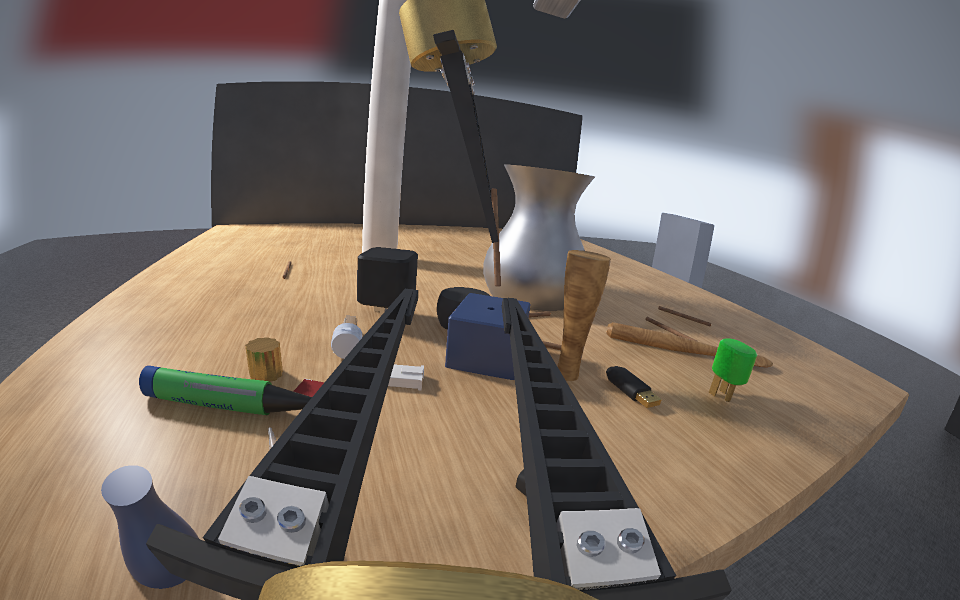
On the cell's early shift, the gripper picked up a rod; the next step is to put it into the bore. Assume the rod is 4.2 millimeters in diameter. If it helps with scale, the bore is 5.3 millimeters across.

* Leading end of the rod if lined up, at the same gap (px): [494, 284]
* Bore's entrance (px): [491, 308]
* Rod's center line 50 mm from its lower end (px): [494, 211]
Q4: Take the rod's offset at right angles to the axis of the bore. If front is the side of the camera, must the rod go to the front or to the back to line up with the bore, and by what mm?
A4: To the back, 4.7 mm.
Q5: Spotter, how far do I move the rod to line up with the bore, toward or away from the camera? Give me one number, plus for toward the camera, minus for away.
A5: -4.7 mm
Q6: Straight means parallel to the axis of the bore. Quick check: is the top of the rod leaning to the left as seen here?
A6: Yes.
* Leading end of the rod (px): [497, 286]
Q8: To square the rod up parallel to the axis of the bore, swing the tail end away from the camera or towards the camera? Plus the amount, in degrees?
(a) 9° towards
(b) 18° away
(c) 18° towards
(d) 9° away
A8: c
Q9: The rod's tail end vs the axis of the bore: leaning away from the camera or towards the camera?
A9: Away
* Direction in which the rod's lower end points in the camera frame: [0.04, 1.00, 0.00]
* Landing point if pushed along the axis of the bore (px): [495, 311]
